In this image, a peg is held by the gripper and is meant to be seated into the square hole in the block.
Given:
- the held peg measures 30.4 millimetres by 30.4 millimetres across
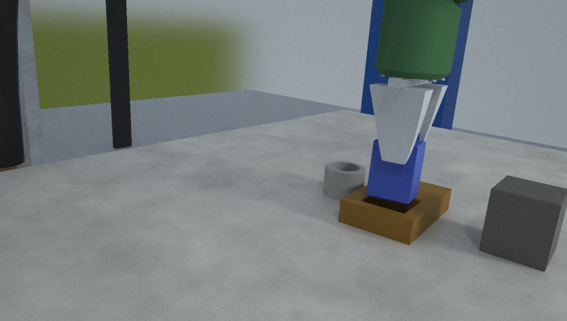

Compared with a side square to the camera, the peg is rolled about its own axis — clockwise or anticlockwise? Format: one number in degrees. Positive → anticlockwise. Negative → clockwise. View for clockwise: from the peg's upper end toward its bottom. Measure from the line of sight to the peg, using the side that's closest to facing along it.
-12
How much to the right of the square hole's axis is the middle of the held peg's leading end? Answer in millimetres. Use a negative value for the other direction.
0.2
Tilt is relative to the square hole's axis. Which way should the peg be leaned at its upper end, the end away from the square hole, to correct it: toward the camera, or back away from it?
Toward the camera
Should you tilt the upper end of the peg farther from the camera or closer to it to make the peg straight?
closer
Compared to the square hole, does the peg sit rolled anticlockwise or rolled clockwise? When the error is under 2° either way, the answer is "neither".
Anticlockwise
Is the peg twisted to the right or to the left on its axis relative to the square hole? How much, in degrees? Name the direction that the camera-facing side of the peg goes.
Right, 8°
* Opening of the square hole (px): (391, 200)
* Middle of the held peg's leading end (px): (392, 195)
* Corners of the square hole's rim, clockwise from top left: (361, 200), (380, 189), (420, 200), (403, 212)
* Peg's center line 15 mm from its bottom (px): (395, 175)
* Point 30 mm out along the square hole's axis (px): (396, 161)
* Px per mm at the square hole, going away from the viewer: 0.5
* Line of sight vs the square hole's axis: 70°
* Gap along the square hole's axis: 3.8 mm
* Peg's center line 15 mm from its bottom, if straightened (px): (394, 176)
